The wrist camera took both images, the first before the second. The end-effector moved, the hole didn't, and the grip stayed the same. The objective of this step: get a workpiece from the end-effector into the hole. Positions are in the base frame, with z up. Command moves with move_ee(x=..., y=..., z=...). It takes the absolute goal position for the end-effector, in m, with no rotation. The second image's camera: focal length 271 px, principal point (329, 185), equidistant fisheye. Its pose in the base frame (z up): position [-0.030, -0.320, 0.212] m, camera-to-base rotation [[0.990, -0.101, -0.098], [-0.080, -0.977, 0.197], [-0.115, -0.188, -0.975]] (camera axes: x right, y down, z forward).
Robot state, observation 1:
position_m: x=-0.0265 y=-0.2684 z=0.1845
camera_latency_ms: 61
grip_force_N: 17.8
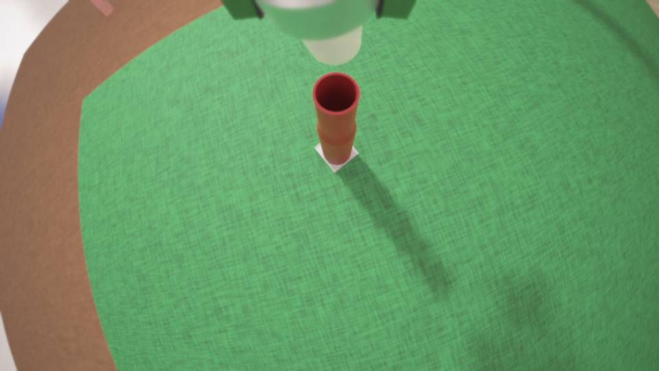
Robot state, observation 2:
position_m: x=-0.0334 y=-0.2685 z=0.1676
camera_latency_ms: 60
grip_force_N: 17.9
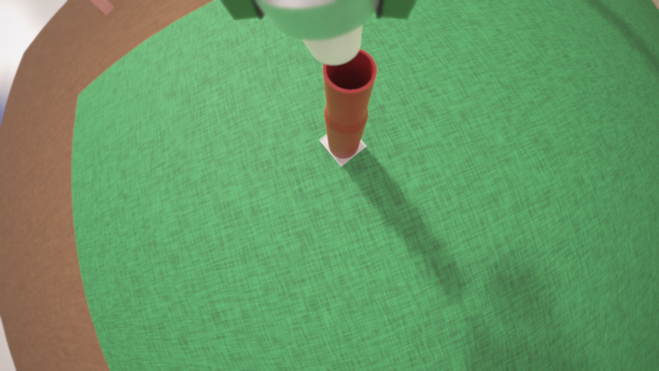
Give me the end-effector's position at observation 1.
x=-0.0265 y=-0.2684 z=0.1845
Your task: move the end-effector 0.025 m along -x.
move_ee(x=-0.0584, y=-0.2685, z=0.1676)
